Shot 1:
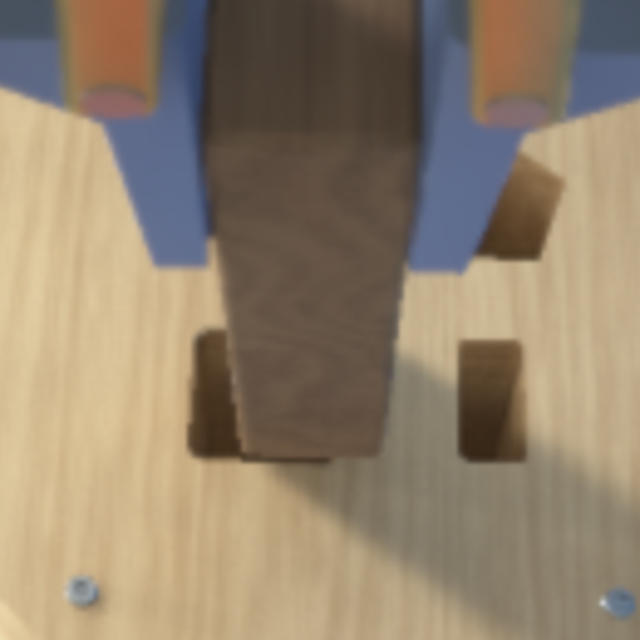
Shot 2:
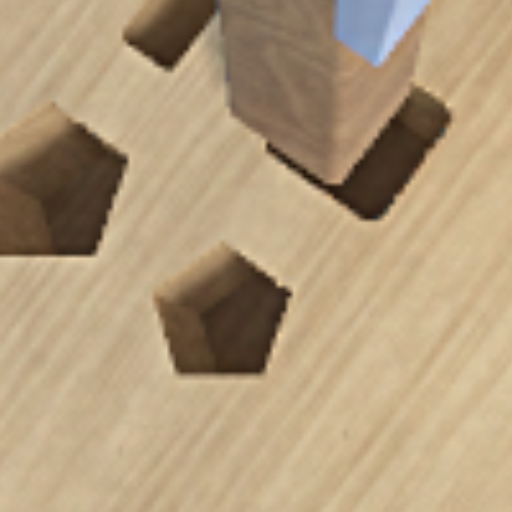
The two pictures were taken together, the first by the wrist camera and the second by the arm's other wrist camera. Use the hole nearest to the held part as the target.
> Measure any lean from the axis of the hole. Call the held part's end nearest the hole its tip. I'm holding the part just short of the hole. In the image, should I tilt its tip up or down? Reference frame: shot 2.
Up
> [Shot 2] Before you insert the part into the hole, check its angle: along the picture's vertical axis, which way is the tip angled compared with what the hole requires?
Down
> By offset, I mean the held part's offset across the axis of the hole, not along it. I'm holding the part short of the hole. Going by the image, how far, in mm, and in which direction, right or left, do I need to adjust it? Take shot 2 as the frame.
4.9 mm, right
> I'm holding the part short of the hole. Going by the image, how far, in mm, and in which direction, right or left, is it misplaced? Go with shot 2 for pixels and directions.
4.9 mm, left
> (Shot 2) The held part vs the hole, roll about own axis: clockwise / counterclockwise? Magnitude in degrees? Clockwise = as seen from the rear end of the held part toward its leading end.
0°
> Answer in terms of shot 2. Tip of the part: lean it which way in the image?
Right
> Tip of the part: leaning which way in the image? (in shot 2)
Left
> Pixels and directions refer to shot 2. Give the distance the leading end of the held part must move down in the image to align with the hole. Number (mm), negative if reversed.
3.7
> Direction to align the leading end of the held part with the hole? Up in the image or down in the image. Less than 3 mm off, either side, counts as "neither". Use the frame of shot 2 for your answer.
down
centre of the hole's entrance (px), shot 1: (265, 394)
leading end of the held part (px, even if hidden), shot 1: (313, 391)
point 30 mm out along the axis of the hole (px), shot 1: (263, 278)
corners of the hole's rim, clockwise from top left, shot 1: (196, 328), (339, 331), (337, 462), (189, 459)
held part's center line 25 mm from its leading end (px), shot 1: (313, 325)
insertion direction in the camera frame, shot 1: [-0.03, 0.41, 0.91]
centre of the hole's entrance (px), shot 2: (358, 128)
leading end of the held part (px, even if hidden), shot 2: (320, 99)
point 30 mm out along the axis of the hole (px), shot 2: (341, 83)
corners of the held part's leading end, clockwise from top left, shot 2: (307, 18), (405, 87), (333, 181), (234, 110)
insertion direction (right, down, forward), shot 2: [0.06, 0.15, 0.99]
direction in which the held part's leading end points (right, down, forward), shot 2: [-0.04, 0.26, 0.96]
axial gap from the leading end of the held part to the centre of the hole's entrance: 1.4 mm
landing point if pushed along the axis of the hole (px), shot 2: (321, 101)
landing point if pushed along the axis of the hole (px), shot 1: (313, 396)
